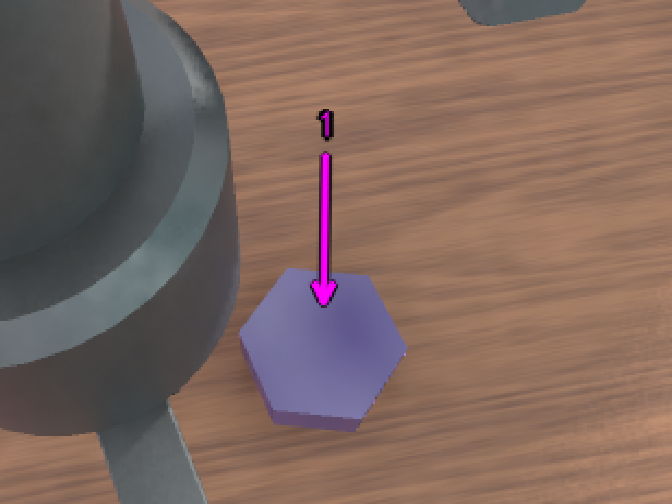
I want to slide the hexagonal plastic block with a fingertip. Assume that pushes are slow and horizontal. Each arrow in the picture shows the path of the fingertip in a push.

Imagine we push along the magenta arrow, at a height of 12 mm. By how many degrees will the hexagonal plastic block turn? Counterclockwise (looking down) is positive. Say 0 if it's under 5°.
0
